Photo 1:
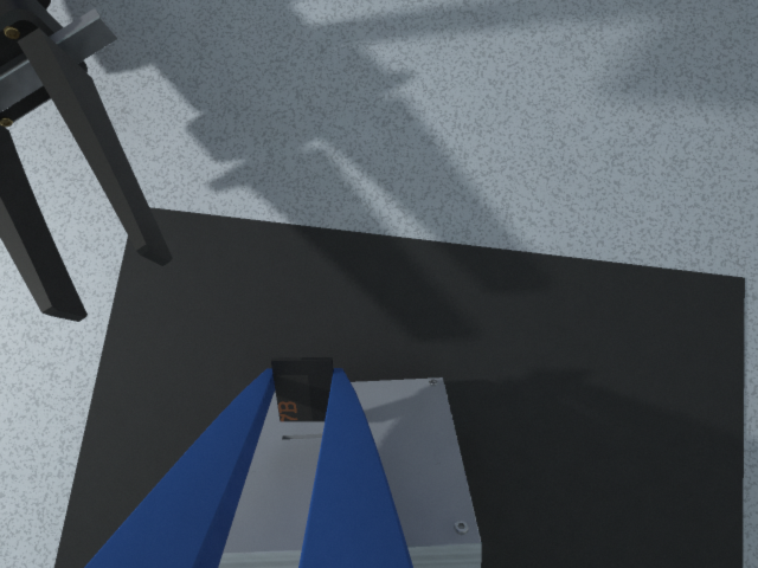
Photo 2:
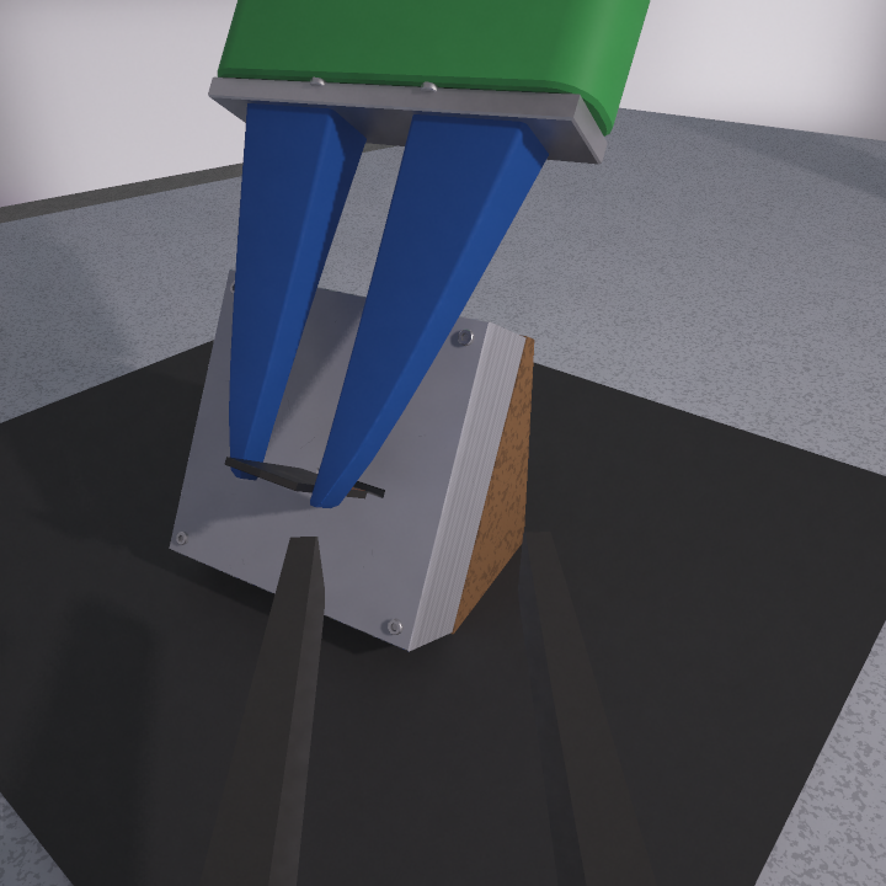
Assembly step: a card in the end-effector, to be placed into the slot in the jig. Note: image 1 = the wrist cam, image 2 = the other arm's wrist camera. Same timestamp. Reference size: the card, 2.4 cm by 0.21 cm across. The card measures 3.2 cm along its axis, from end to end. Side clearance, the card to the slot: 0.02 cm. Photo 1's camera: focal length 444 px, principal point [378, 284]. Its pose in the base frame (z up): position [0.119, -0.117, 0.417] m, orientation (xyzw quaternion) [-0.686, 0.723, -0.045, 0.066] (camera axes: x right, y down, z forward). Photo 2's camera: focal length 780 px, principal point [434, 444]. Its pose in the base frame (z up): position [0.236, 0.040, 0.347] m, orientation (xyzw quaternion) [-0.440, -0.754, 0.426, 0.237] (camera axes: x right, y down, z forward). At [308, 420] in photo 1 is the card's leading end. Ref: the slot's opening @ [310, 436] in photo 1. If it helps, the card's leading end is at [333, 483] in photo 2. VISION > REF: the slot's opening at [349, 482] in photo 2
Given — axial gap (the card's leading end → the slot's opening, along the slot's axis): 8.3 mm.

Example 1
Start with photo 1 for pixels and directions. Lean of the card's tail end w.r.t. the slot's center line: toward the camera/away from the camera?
toward
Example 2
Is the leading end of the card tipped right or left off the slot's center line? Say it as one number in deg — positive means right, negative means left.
-1
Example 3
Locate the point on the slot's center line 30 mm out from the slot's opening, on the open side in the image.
[301, 377]
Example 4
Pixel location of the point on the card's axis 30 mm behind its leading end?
[302, 362]
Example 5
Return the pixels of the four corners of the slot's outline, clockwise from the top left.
[282, 435], [338, 433], [338, 437], [281, 439]
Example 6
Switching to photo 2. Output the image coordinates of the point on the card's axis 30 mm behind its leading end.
[264, 474]
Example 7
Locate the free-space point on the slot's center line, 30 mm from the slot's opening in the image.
[287, 484]
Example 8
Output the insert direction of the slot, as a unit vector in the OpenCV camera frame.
[0.44, 0.03, 0.90]
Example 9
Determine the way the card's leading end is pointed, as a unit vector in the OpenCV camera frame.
[0.46, 0.12, 0.88]
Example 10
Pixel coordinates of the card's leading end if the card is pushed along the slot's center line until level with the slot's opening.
[348, 482]
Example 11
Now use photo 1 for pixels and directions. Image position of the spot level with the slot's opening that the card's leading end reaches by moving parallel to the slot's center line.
[310, 436]
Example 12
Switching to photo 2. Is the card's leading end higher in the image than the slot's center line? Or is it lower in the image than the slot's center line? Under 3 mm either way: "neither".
neither
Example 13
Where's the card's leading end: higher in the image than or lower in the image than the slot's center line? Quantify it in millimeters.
0.0 mm
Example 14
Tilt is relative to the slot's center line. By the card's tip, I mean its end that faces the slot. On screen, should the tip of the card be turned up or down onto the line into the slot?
up
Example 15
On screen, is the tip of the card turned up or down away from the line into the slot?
down
